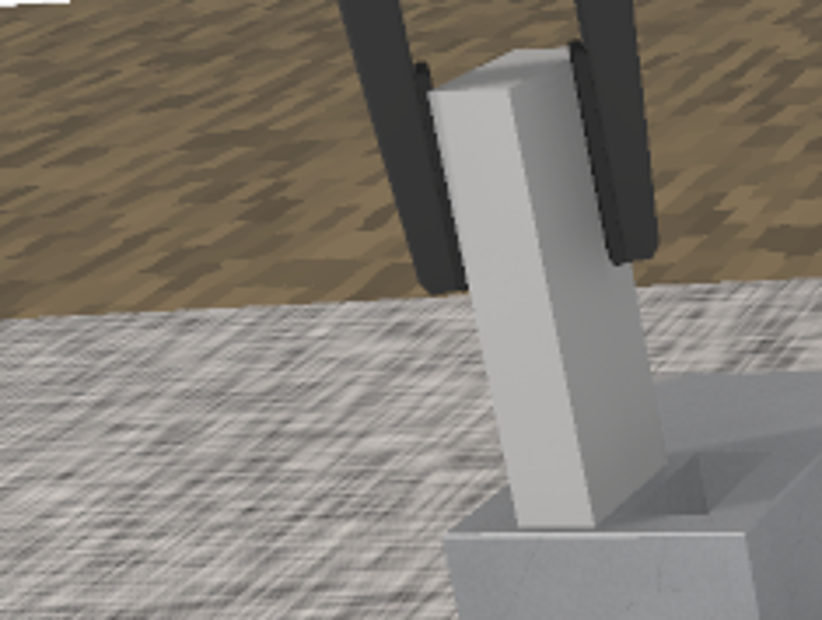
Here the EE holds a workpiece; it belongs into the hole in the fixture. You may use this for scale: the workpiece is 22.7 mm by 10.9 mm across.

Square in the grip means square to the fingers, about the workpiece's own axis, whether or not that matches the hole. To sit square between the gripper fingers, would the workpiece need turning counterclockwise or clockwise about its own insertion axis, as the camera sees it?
Counterclockwise
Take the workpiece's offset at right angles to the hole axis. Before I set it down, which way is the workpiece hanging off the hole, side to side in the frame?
Left
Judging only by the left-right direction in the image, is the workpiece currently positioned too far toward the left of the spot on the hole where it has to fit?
Yes
